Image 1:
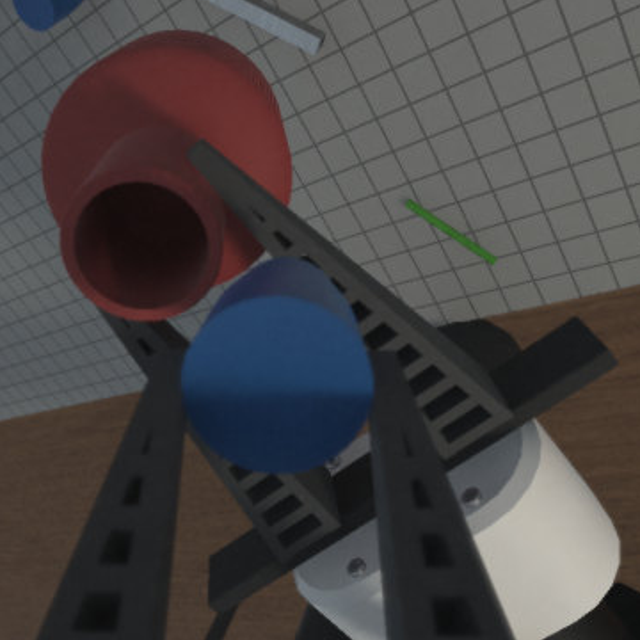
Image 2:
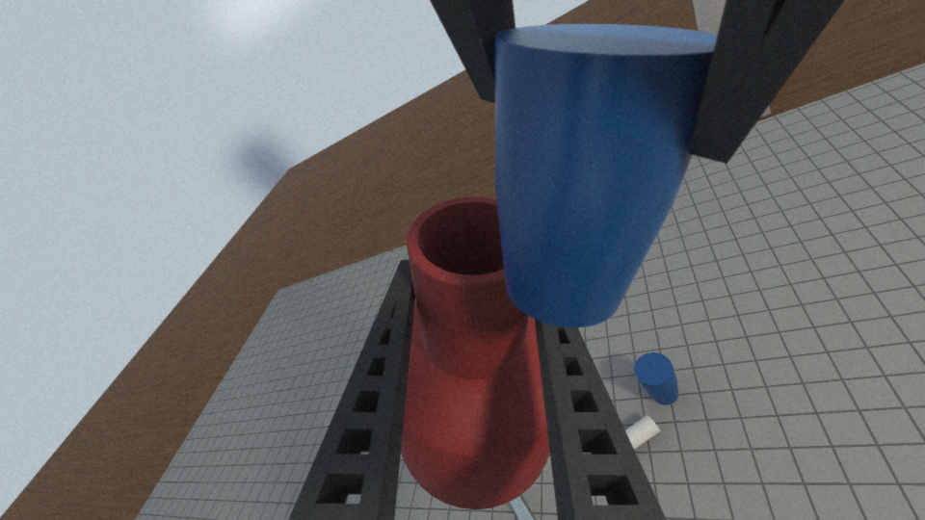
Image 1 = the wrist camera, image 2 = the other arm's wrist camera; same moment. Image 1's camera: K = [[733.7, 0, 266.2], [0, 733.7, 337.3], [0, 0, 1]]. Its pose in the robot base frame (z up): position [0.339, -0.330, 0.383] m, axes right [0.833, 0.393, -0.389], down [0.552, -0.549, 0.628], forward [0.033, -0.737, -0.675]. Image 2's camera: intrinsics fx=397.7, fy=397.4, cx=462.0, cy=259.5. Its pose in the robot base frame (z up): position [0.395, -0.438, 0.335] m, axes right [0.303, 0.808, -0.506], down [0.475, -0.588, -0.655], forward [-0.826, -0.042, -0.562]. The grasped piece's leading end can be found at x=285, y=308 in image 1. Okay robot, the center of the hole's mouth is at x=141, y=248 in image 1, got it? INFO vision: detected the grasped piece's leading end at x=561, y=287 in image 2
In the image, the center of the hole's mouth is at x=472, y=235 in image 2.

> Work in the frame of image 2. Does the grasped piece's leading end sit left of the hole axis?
no
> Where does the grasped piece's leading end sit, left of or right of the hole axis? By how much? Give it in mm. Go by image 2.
right, 19.2 mm
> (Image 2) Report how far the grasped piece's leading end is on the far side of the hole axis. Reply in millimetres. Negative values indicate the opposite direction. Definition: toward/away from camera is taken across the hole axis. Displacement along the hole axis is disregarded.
-22.7
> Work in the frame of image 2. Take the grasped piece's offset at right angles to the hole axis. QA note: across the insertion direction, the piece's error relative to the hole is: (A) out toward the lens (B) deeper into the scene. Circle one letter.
A
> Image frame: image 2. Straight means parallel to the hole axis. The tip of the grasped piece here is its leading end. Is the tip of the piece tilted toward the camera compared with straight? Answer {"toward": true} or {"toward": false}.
{"toward": true}
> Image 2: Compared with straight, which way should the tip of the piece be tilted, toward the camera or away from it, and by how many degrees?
Away from the camera, 9°
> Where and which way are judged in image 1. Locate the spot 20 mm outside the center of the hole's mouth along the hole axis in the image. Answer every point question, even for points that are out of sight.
x=126, y=287
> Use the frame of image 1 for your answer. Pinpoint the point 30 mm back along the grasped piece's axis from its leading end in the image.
x=279, y=363
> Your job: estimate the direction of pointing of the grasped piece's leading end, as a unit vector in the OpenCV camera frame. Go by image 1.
[0.06, -0.32, 0.94]
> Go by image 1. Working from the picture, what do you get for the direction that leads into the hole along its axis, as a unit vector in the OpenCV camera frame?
[-0.03, -0.45, 0.89]
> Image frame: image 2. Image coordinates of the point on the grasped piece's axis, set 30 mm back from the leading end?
x=592, y=118
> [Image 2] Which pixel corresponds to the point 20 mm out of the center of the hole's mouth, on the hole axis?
x=471, y=162
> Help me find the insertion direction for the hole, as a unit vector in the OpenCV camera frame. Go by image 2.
[0.03, 0.71, 0.70]
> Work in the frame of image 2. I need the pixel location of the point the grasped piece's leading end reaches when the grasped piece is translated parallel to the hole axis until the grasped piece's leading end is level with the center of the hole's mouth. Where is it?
x=554, y=317
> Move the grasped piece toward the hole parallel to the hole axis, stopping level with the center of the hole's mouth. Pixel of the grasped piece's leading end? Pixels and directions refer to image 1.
x=283, y=290
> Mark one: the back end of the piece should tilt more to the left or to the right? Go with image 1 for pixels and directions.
right
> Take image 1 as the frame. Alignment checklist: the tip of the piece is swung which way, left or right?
right
